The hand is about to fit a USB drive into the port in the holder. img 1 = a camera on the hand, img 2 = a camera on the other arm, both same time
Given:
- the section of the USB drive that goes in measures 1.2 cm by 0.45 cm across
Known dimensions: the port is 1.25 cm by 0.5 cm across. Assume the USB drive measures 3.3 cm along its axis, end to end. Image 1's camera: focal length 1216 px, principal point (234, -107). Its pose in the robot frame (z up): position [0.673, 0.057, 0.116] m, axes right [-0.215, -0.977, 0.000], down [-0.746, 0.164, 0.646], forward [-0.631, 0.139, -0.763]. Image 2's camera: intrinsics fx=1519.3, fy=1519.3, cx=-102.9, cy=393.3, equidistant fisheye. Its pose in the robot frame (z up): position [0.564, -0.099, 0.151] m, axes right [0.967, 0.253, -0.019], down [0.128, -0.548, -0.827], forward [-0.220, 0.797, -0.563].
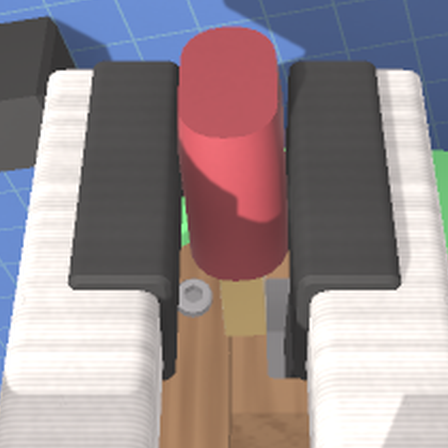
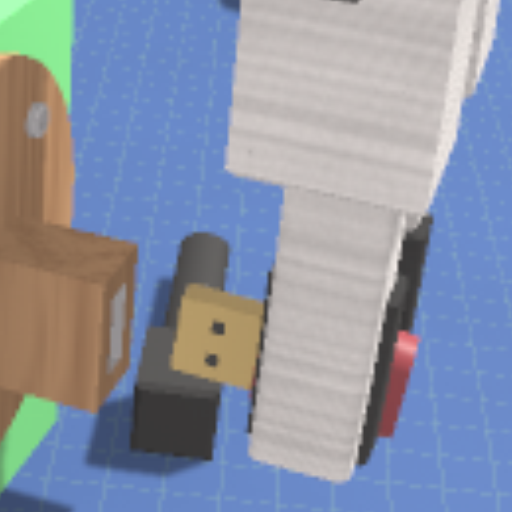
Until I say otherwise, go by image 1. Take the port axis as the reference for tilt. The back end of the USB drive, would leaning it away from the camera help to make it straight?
No
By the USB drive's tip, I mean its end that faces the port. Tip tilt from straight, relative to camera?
3° toward the camera.
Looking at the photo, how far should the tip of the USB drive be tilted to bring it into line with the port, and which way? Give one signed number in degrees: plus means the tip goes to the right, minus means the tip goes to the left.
-5°
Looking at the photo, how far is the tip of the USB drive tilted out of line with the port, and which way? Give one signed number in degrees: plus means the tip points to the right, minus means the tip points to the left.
5°
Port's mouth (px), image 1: (288, 326)
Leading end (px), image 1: (245, 289)
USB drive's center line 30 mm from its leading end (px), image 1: (229, 98)
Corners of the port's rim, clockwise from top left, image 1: (265, 278), (307, 278), (312, 378), (267, 378)
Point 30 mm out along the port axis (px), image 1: (303, 165)
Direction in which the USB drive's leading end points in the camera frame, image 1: [0.06, 0.80, 0.59]
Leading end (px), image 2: (179, 325)
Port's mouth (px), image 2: (117, 328)
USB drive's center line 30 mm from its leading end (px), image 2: (387, 383)
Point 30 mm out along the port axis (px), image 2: (325, 383)
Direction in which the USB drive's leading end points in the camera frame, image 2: [-0.91, -0.27, 0.30]
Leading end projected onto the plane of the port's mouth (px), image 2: (130, 312)
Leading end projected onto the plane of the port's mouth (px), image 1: (243, 324)
